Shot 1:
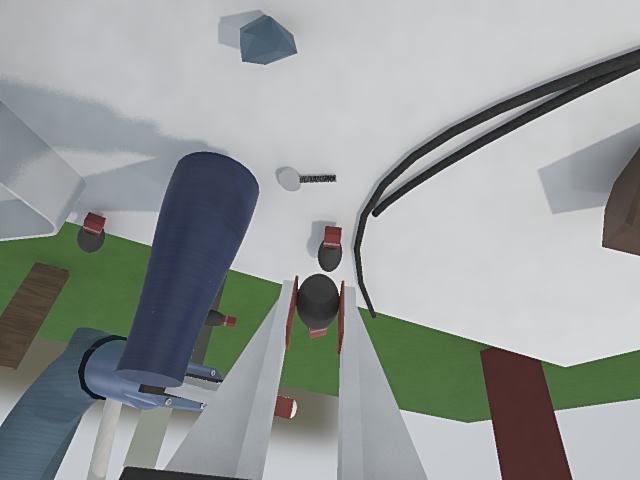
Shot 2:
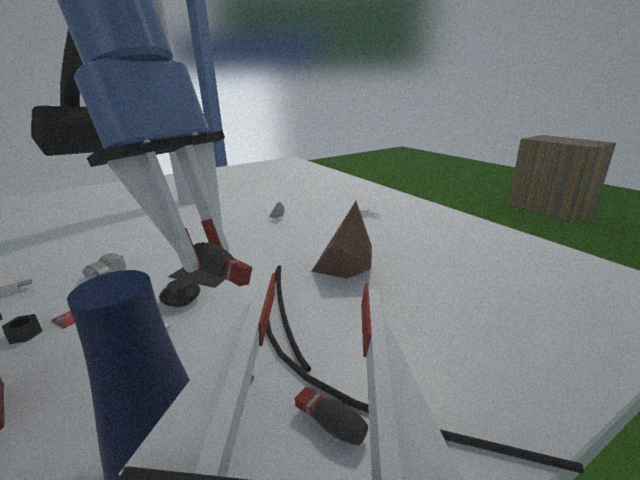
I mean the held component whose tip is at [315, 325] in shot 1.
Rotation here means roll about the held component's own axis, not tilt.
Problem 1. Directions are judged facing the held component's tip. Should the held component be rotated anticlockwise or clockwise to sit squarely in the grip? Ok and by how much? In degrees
Anticlockwise, 18.8°
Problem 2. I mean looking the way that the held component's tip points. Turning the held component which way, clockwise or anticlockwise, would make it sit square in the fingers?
Clockwise
